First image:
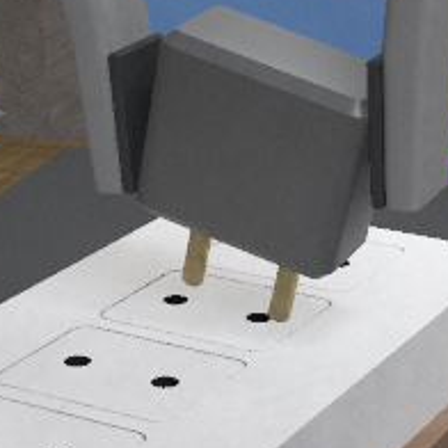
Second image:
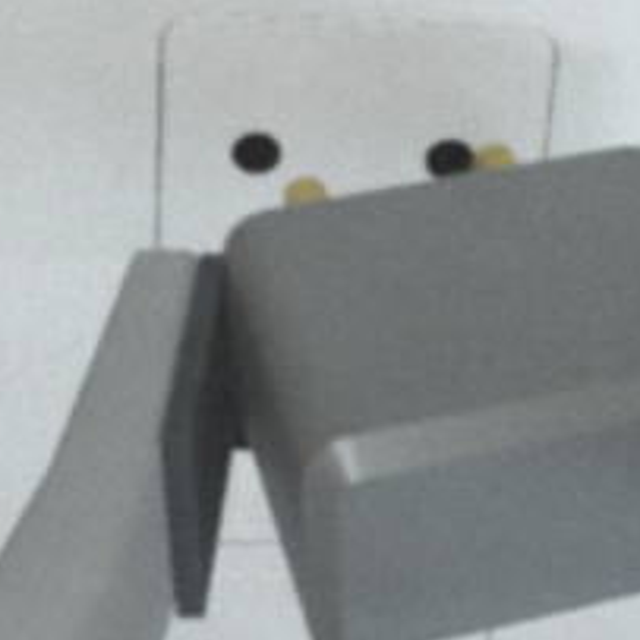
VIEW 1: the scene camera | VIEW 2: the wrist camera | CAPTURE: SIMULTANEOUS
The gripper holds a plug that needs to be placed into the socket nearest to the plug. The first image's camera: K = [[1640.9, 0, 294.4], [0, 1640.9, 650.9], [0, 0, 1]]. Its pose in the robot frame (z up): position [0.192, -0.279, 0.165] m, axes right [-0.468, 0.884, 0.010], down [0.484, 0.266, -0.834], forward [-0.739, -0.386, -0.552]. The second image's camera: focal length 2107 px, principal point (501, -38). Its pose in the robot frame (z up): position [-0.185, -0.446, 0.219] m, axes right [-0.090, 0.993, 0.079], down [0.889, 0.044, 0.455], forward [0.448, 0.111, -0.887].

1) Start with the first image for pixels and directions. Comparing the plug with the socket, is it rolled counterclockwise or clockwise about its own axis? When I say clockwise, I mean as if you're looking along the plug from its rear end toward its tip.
Counterclockwise
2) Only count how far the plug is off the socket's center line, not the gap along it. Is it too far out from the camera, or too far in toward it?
Too far in toward the camera, 2.4 mm.
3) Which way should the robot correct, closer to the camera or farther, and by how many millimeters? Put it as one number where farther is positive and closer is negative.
+2.4 mm
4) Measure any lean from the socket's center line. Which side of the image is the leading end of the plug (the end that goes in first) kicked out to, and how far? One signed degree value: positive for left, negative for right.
11.3°
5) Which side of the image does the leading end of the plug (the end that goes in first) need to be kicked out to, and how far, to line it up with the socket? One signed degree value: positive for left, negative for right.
-11.3°
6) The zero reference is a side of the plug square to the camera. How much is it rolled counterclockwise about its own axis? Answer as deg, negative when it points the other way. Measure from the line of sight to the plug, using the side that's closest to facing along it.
-19.4
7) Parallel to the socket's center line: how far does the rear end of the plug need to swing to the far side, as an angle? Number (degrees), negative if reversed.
7.4
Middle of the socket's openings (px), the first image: (216, 308)
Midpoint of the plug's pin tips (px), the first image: (234, 299)
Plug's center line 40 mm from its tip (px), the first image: (276, 104)
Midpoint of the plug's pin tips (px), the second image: (397, 175)
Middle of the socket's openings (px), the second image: (353, 156)
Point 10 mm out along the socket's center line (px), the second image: (355, 213)
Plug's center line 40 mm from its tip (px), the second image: (528, 442)
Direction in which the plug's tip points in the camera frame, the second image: [-0.31, -0.46, 0.83]
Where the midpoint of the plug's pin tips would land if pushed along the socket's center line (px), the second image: (396, 160)
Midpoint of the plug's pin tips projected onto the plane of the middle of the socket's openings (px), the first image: (235, 313)
